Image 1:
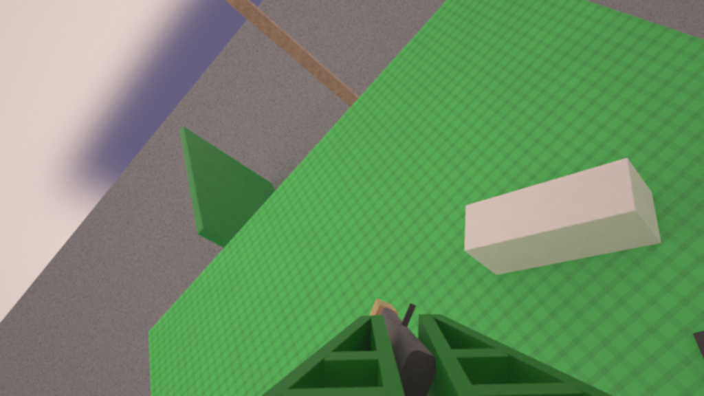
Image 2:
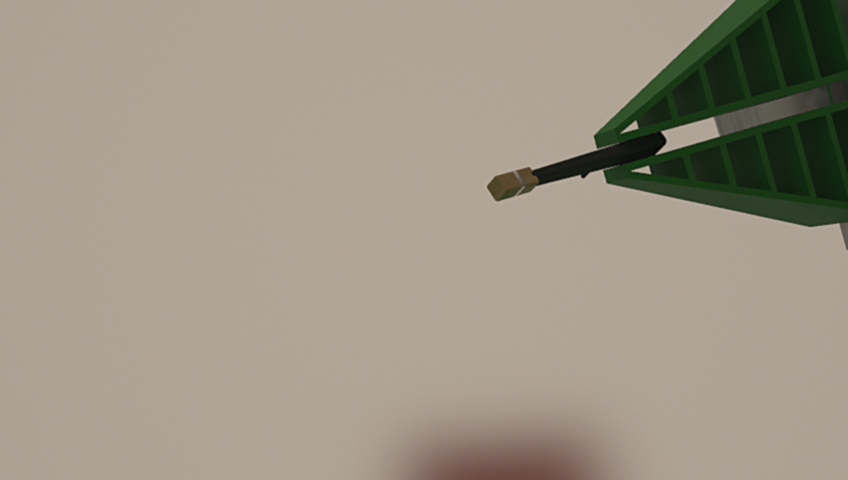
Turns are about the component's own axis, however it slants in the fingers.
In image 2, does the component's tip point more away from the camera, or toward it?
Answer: toward

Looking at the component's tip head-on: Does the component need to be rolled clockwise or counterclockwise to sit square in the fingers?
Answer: clockwise
